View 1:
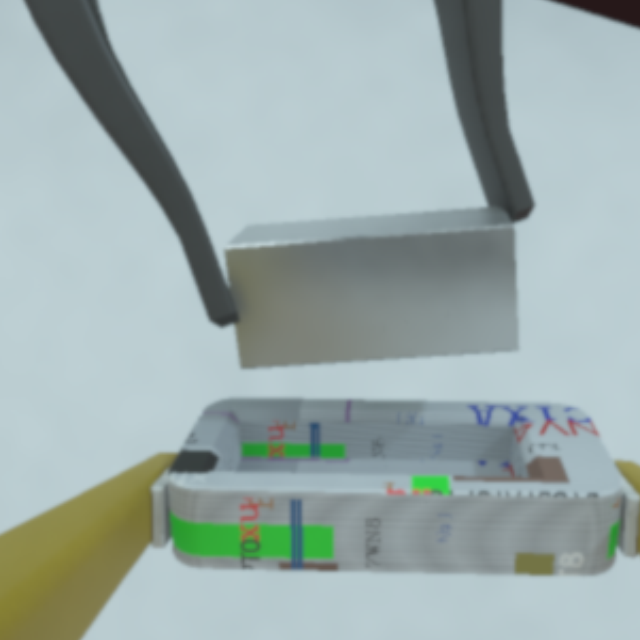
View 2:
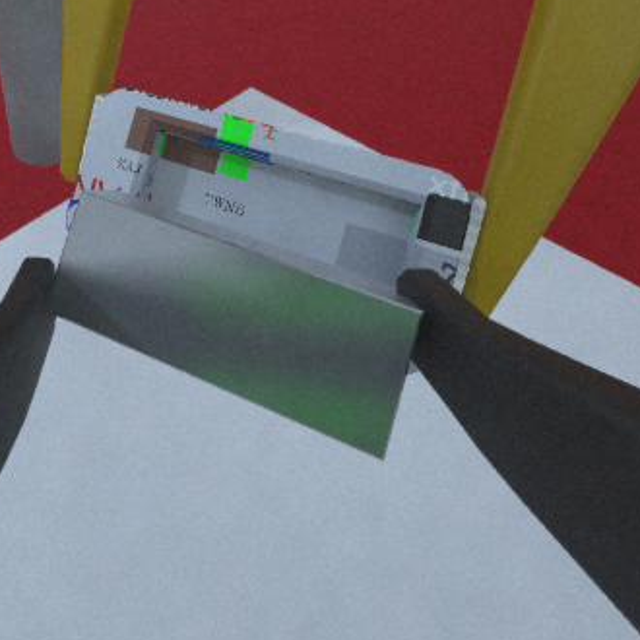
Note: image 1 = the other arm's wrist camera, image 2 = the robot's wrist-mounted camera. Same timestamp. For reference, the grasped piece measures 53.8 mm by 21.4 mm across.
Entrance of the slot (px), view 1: [374, 439]
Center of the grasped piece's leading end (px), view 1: [380, 342]
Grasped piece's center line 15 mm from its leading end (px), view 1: [374, 271]
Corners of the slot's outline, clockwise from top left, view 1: [239, 411], [513, 416], [531, 472], [214, 466]
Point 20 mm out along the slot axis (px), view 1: [375, 341]
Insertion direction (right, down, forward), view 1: [-0.01, 0.96, 0.29]
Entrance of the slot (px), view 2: [262, 217]
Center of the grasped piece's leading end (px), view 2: [229, 288]
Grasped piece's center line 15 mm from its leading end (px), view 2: [222, 301]
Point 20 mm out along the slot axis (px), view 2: [248, 219]
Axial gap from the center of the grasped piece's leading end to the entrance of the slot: 15 mm
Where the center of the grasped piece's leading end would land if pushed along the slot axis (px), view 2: [241, 279]
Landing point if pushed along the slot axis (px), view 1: [380, 411]
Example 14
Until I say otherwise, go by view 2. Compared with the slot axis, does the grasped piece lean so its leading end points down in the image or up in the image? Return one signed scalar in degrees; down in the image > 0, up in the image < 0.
-1.5
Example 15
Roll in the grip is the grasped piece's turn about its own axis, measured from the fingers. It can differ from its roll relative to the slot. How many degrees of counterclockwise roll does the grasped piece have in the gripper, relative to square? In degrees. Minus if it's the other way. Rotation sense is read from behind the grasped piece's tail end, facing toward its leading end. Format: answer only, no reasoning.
-17.6
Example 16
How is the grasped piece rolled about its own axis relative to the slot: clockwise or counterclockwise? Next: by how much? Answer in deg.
Clockwise, 0.7°
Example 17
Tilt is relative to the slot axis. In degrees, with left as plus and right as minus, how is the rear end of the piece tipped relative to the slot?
-5.0°
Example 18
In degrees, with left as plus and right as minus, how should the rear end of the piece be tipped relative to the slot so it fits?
+5.0°
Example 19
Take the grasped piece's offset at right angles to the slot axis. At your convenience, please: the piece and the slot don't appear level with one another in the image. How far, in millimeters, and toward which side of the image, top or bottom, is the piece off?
Toward the bottom, 13 mm
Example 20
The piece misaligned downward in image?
Yes
